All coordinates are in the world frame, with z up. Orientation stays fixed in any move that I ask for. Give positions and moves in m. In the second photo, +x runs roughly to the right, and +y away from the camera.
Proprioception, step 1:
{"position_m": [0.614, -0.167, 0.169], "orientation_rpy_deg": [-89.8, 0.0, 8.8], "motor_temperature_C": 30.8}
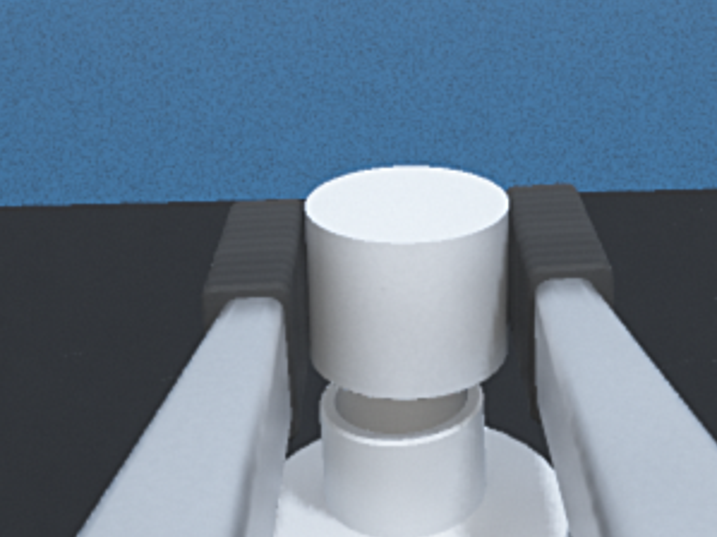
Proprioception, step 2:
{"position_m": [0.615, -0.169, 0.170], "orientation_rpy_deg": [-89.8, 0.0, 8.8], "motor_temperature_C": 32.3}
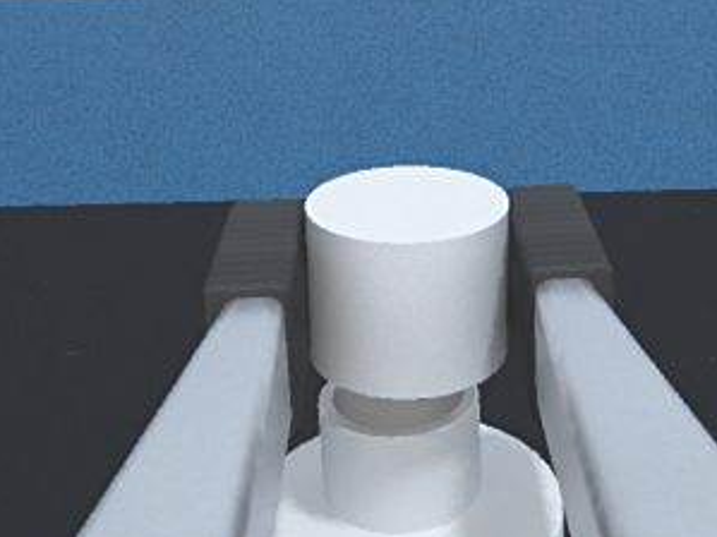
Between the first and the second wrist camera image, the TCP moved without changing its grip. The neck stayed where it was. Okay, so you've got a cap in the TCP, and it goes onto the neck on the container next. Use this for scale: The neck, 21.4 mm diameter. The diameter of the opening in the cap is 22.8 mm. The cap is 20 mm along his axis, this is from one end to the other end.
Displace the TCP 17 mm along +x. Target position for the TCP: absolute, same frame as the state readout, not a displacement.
[0.632, -0.169, 0.170]

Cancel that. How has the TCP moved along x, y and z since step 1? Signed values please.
[0.001, -0.002, 0.001]

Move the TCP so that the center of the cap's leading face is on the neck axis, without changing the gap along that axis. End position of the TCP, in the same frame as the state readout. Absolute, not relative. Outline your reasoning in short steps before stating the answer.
Now at [0.615, -0.169, 0.170]
Move by [-0.002, 0.001, 0.000]
x: 0.615 - 0.002 = 0.613
y: -0.169 + 0.001 = -0.168
z: 0.170 + 0.000 = 0.170
So: [0.613, -0.168, 0.170]

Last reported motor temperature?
32.3 C
